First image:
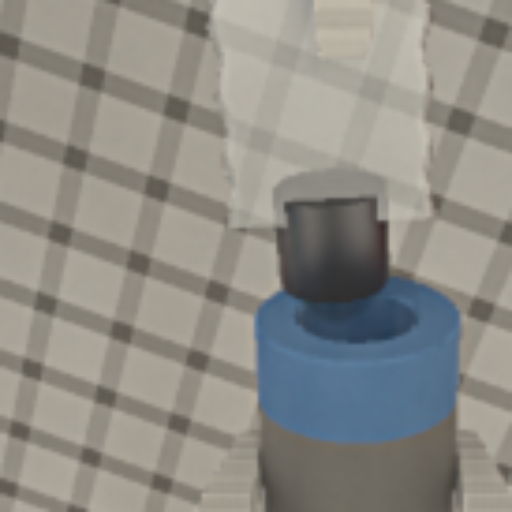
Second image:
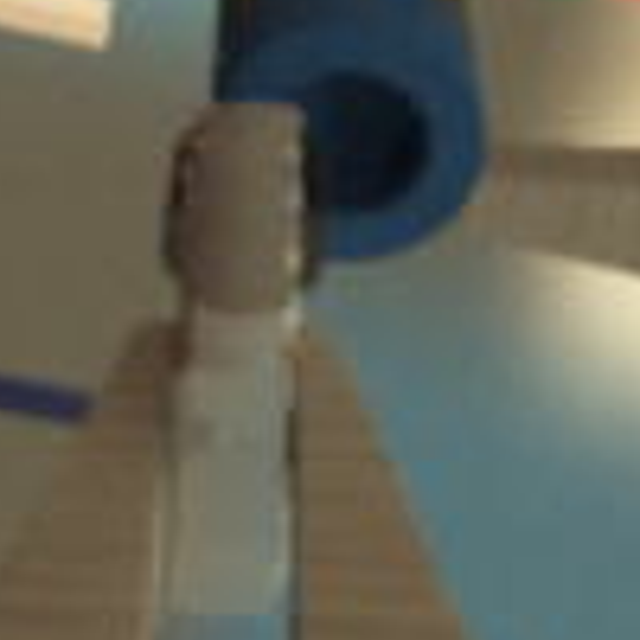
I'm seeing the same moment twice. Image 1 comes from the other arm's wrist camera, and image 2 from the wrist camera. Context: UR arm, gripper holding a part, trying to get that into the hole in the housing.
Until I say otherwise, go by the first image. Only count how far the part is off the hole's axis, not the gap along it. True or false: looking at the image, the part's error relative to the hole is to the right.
False
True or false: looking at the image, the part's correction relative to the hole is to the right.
True
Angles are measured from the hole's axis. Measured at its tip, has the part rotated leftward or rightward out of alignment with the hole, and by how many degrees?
Rightward, 2°
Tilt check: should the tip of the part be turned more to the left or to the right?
left
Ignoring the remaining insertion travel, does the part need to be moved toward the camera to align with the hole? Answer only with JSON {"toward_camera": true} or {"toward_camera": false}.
{"toward_camera": true}
